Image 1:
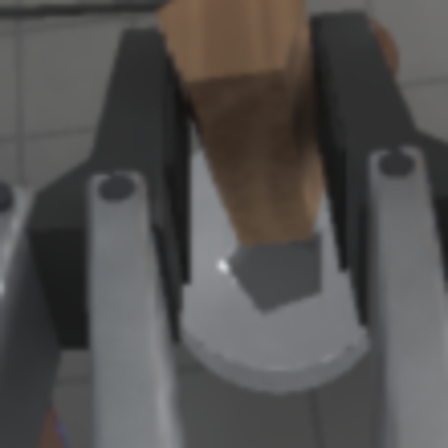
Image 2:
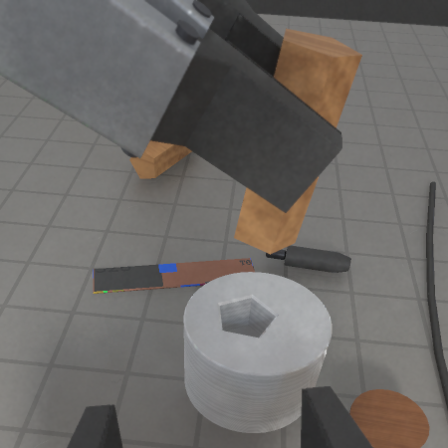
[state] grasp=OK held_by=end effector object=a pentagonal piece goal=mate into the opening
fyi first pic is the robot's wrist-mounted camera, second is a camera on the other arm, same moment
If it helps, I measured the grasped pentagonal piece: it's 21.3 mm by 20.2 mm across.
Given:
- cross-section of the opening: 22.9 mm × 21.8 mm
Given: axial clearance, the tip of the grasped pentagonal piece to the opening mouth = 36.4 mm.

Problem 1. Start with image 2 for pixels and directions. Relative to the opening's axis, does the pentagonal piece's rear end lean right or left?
Right

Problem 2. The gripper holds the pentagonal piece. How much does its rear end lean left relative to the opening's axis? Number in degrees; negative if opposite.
-8

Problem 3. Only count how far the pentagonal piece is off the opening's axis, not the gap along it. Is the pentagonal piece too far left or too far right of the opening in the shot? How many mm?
Right, 2 mm

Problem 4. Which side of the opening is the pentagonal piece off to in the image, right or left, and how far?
Right, 2 mm

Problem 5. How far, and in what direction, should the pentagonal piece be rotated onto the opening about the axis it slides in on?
13 degrees counterclockwise

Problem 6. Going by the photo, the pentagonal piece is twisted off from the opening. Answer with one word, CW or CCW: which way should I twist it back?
CCW

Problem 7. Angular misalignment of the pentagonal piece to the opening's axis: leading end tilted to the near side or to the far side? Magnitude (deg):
4° to the near side
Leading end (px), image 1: [272, 199]
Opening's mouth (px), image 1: [278, 262]
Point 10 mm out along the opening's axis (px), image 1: [277, 249]
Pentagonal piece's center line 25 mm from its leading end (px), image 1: [256, 130]
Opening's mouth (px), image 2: [245, 315]
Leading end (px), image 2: [262, 234]
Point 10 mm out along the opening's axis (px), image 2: [248, 295]
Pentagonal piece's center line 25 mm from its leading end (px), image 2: [285, 159]
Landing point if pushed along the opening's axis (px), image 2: [251, 315]
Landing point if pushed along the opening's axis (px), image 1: [274, 253]
